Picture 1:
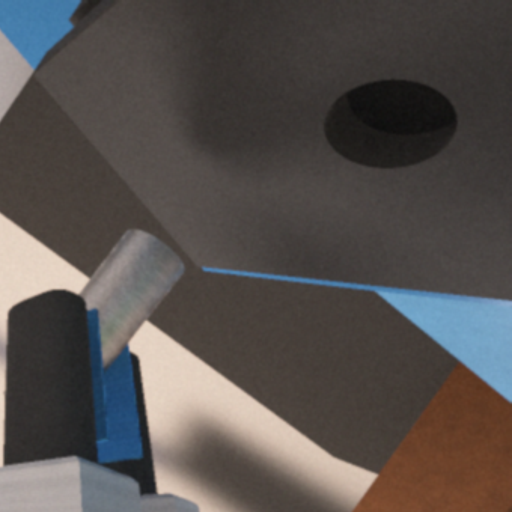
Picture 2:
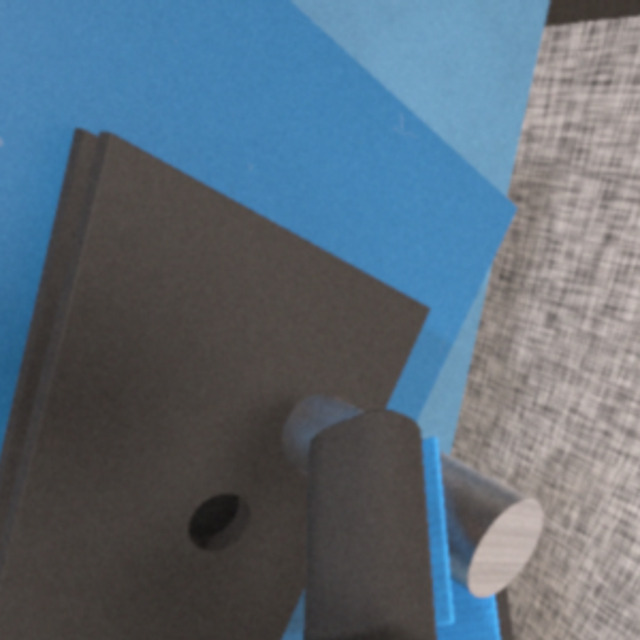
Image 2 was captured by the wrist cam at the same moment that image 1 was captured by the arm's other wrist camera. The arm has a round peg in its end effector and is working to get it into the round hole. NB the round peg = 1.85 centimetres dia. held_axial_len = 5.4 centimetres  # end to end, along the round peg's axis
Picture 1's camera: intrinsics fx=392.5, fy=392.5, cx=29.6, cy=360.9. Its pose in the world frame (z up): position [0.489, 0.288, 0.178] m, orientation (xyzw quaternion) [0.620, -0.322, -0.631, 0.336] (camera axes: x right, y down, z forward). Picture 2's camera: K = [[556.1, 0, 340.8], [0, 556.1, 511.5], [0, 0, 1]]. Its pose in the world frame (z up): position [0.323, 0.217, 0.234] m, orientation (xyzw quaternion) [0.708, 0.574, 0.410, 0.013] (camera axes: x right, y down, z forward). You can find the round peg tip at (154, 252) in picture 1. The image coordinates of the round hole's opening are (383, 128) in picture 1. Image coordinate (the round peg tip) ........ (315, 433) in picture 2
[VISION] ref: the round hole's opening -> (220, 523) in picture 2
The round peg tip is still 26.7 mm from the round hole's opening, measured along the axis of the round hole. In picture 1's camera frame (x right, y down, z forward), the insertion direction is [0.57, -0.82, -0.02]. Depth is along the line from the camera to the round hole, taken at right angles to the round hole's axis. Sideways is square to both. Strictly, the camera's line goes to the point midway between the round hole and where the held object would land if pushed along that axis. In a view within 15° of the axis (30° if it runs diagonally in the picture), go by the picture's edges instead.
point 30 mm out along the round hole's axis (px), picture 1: (283, 271)
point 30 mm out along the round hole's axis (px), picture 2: (271, 583)
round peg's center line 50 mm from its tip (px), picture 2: (487, 537)
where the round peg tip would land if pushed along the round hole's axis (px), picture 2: (260, 392)
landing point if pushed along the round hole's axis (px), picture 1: (212, 168)

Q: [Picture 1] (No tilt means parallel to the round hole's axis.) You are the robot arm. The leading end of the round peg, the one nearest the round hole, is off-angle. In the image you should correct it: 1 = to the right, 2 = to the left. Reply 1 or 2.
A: 2

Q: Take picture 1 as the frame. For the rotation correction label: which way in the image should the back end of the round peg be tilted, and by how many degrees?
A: Right, 3°

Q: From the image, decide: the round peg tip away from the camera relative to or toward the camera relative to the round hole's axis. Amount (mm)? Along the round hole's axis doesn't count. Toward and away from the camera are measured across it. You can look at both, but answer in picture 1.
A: away, 30.9 mm

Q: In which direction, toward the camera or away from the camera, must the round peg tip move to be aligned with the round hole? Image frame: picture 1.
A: toward
